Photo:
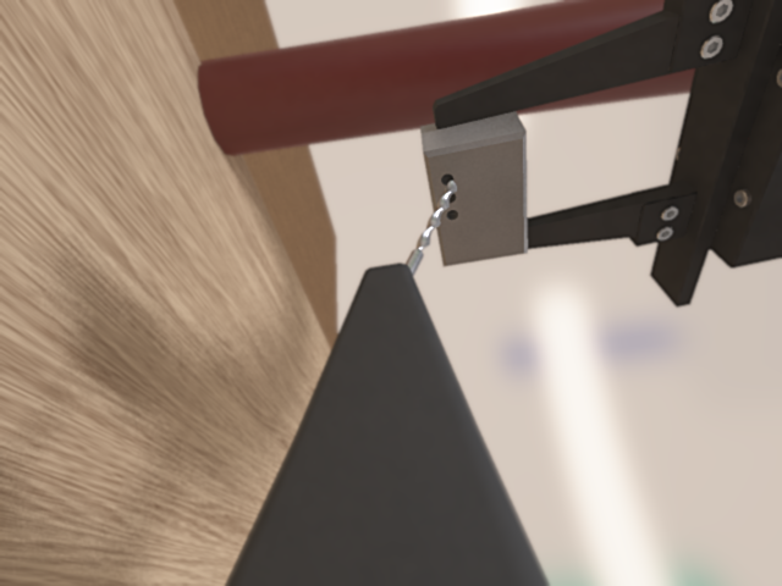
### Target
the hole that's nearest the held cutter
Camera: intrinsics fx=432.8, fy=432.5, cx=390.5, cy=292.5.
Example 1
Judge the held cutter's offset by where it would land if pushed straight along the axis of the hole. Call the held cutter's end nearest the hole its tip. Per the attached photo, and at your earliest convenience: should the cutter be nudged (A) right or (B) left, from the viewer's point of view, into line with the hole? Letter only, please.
B
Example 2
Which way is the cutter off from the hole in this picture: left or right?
right
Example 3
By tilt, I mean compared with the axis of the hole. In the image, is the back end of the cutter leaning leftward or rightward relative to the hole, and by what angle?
Leftward, 21°
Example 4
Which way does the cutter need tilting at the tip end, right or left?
Left
